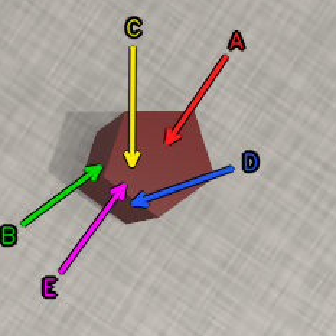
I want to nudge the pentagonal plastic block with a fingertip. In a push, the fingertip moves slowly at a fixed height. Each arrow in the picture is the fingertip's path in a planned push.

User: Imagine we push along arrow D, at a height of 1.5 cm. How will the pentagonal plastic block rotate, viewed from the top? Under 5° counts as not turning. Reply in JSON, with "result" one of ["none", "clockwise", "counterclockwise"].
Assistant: {"result": "clockwise"}
